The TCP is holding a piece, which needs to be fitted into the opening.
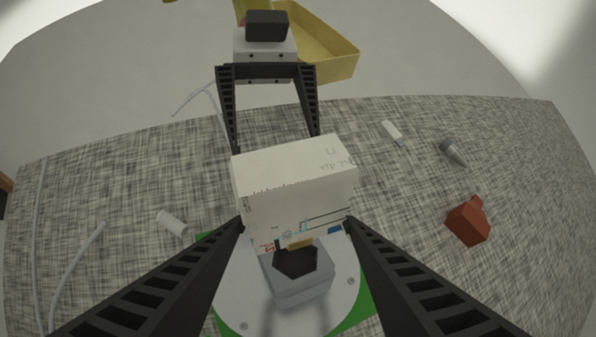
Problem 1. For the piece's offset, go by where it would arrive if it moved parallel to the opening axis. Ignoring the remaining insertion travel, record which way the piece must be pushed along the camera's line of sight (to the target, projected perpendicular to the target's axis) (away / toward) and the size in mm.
Toward, 5.4 mm

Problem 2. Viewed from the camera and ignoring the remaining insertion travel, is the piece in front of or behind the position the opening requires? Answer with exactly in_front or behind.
behind

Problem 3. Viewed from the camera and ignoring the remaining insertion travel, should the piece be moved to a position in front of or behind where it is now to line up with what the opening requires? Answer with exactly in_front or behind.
in_front

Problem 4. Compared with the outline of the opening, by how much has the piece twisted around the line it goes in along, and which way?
Clockwise, 6°.

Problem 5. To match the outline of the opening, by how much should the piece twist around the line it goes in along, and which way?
Anticlockwise, 6°.

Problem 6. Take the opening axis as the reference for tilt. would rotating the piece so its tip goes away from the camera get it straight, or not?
no
